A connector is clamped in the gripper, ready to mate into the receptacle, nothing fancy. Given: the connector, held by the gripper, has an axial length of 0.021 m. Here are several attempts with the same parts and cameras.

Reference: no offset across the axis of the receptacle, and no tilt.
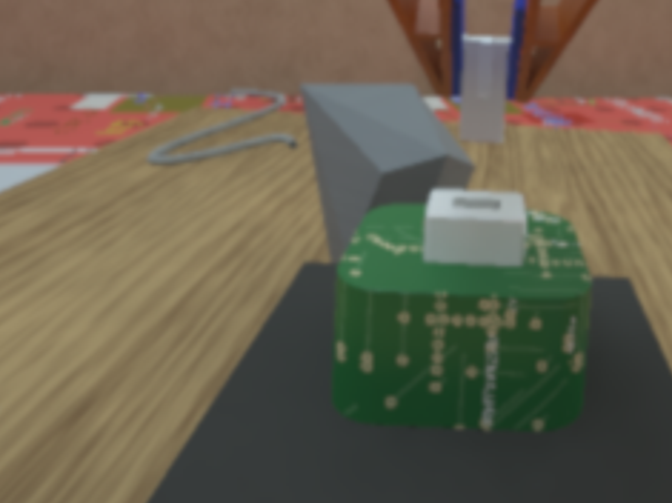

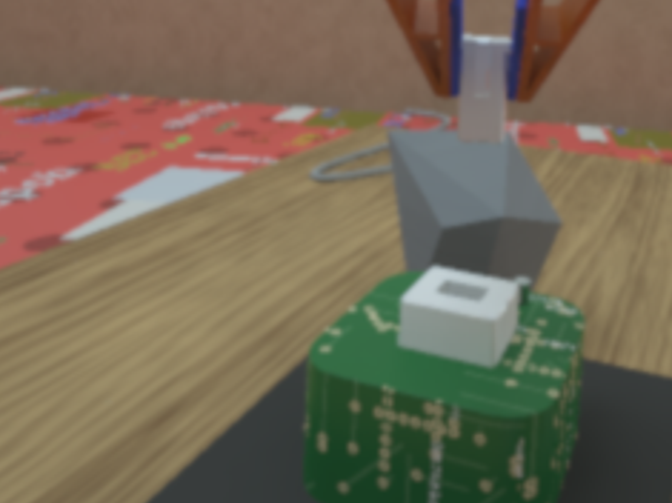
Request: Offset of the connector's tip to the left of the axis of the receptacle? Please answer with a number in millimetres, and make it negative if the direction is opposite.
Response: -1.9
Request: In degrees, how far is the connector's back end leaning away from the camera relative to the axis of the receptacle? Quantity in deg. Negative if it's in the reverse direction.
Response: 0
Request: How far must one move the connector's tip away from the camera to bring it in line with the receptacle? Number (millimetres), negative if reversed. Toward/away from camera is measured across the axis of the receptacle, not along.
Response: -5.5

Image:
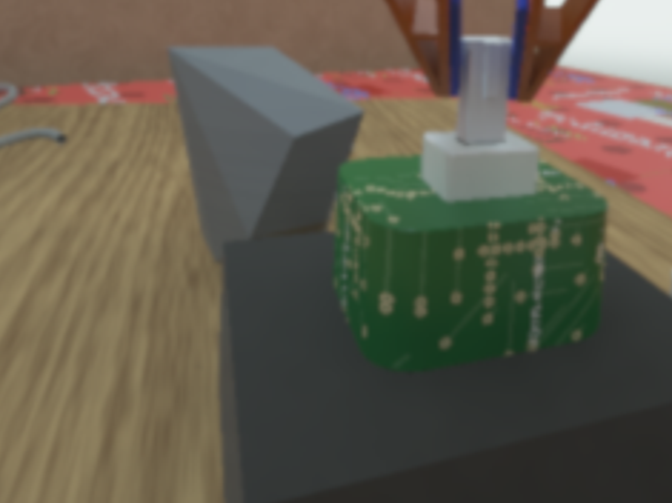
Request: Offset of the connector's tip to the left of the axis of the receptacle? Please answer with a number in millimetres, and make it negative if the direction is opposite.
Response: 0.0
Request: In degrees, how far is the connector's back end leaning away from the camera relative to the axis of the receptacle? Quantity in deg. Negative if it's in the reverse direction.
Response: 0

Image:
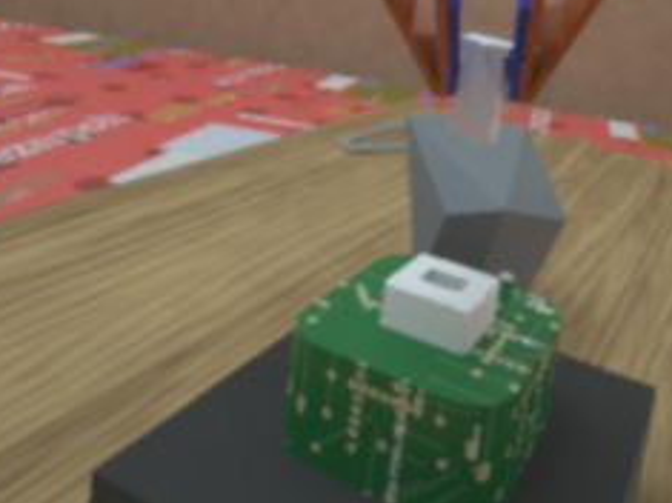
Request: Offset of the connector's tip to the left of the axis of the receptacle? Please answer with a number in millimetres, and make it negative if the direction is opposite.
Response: -1.7
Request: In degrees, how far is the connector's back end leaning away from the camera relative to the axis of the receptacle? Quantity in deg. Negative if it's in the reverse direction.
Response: -1
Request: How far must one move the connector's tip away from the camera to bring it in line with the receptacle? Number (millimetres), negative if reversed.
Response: 0.7

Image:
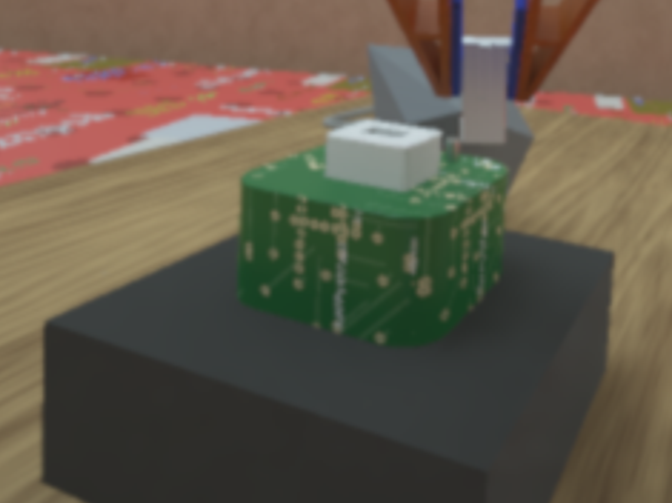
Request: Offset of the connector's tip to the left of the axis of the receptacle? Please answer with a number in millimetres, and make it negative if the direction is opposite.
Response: -20.5
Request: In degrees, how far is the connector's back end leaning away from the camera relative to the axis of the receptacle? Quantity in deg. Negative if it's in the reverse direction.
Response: -4

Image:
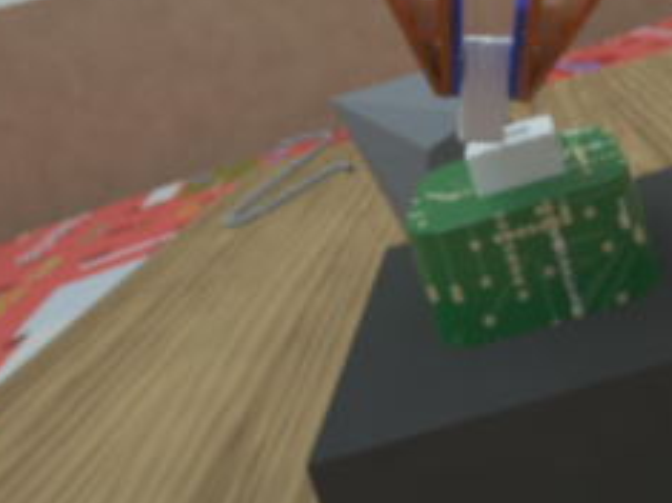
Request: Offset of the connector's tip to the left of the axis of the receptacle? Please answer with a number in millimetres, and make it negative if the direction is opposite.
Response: 6.1

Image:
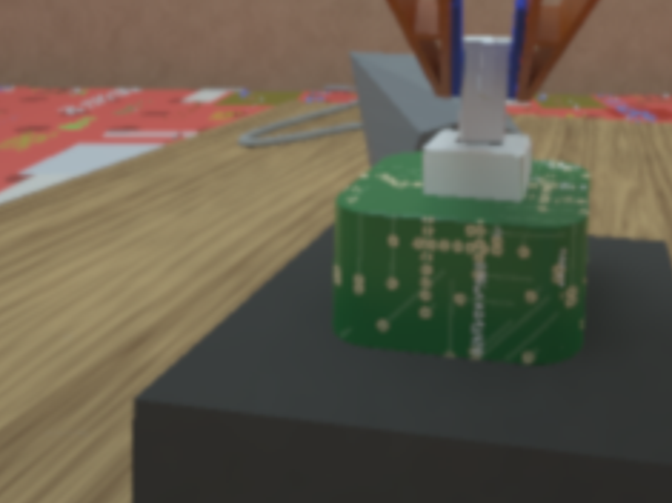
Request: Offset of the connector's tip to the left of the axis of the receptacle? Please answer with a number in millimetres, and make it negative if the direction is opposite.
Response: -0.2
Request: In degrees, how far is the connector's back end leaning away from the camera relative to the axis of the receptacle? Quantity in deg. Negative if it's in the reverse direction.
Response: -1

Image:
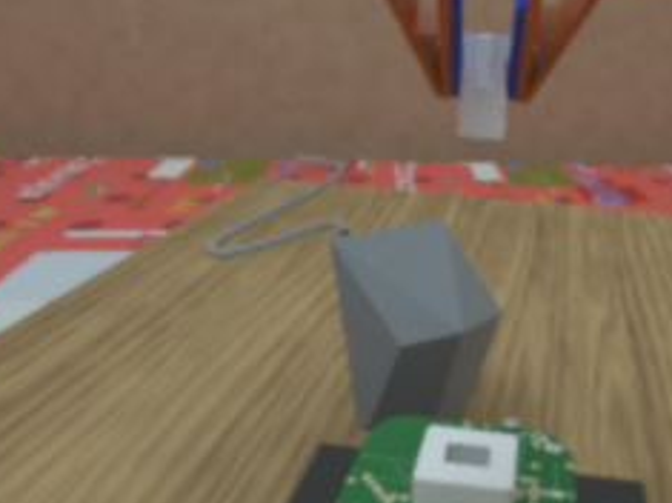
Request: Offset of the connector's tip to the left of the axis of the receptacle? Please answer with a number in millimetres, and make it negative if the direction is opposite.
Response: 1.5
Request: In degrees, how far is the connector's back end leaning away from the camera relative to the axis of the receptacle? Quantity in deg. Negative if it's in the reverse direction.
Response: 10
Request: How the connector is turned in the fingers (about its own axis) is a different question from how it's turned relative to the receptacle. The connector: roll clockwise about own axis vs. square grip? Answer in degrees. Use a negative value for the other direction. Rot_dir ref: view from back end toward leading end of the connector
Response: 4
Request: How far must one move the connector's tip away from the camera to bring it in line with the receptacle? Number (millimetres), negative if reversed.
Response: -0.3
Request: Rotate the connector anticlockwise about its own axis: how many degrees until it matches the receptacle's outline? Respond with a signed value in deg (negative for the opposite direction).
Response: -3
